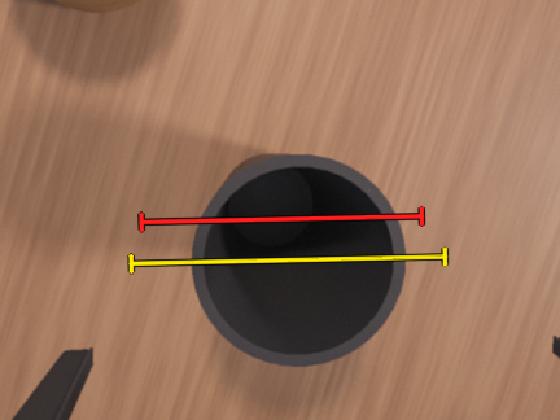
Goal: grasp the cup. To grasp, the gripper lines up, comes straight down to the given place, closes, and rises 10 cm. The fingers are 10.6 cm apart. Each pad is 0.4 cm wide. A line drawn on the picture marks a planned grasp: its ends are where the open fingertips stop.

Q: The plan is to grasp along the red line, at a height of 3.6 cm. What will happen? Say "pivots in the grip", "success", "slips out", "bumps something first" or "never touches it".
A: success
